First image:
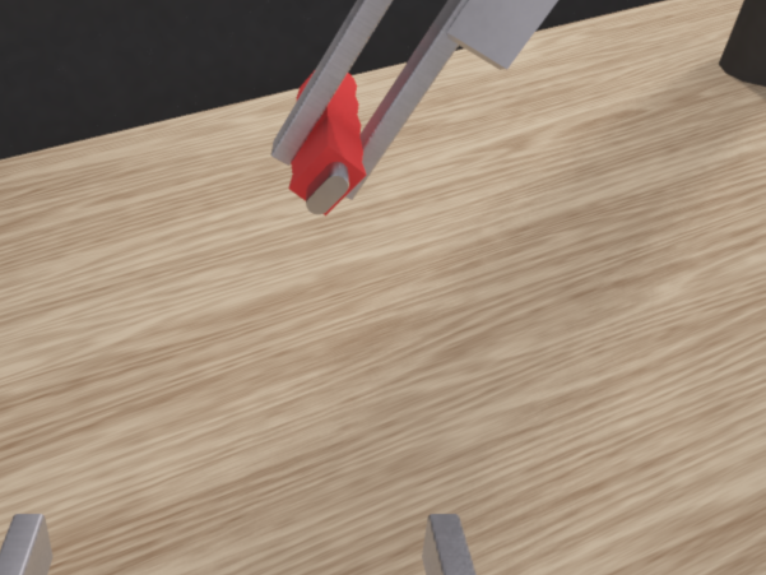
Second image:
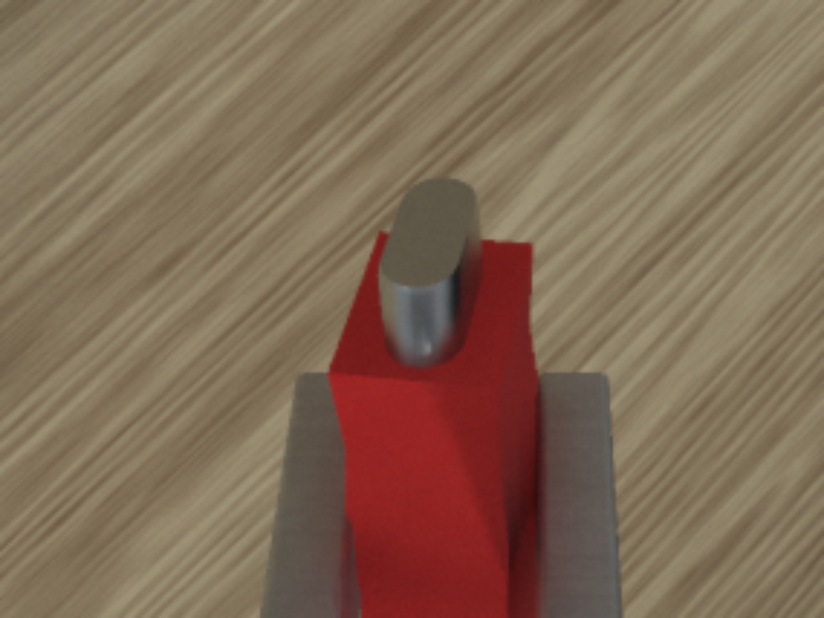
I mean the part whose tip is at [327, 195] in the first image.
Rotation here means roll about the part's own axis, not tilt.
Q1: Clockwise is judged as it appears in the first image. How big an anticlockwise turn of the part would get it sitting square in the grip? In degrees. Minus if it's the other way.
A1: 9

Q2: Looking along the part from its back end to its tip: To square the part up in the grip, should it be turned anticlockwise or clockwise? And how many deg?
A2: clockwise, 9 degrees

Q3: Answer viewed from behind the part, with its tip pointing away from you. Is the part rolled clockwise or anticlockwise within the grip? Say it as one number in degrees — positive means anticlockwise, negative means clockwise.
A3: 9
